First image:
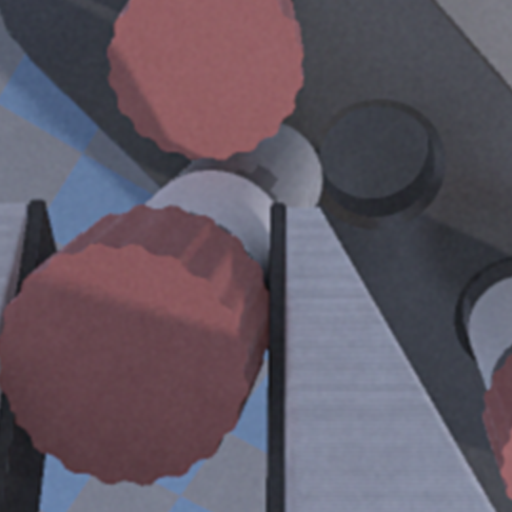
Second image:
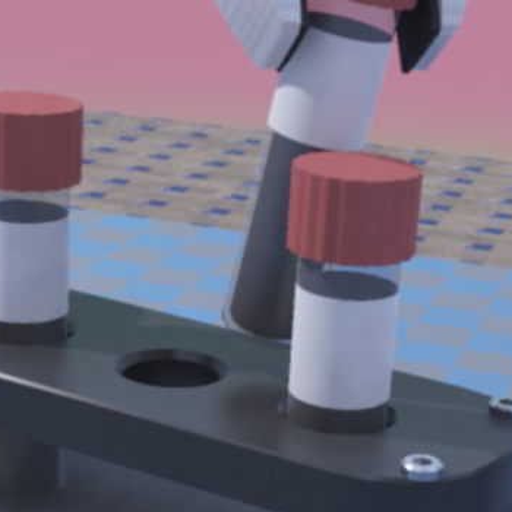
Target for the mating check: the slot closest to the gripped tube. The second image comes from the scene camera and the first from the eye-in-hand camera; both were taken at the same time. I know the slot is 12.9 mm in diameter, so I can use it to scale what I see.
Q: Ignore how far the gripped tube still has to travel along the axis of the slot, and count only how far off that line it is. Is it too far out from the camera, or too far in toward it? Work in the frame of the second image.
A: Too far out from the camera, 3.0 mm.
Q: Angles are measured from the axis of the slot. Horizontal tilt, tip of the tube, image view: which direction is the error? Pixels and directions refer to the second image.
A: Left
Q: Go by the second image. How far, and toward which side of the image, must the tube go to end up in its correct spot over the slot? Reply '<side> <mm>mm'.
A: left 12.0mm
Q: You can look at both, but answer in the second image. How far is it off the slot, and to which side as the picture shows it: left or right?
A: 12.0 mm to the right
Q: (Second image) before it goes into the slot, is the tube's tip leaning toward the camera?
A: no
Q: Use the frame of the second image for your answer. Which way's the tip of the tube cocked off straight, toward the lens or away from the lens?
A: Away
